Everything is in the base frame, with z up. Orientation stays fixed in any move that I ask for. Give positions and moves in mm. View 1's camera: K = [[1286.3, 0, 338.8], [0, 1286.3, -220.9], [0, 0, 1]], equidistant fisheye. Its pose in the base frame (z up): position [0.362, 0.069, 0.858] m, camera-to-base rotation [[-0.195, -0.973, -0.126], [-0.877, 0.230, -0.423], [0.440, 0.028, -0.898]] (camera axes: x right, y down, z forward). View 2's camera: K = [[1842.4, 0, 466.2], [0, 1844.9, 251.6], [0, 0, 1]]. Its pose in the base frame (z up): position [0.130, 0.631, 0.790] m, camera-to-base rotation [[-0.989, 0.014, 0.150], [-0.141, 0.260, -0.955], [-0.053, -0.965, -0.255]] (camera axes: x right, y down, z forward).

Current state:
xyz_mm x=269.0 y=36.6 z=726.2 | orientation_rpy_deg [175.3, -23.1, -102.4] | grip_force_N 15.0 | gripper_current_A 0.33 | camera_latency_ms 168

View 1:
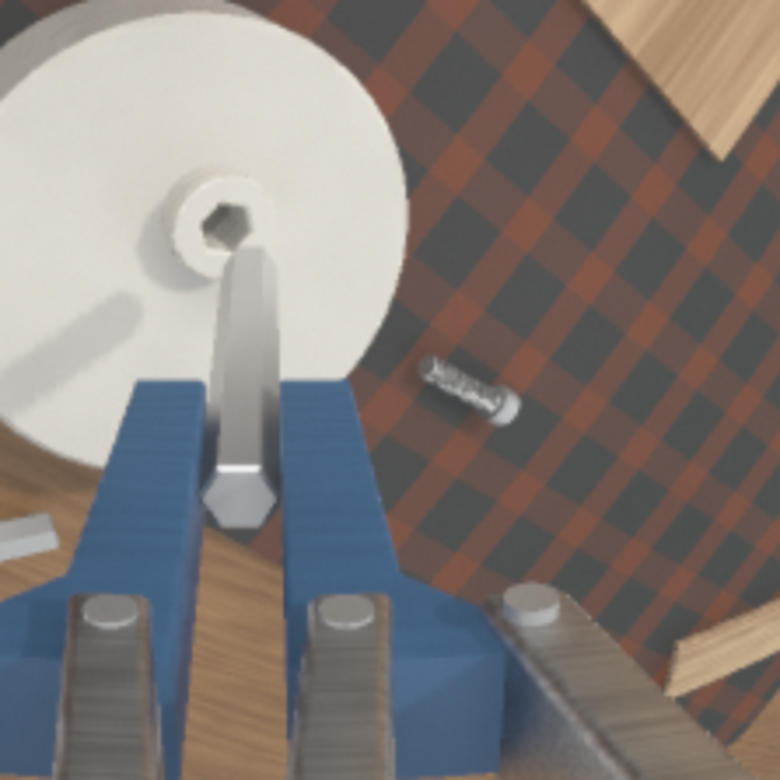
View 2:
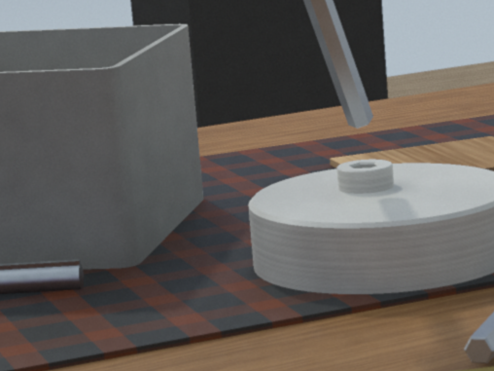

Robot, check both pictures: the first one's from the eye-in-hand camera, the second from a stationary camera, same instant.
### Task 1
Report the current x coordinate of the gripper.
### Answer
269.0
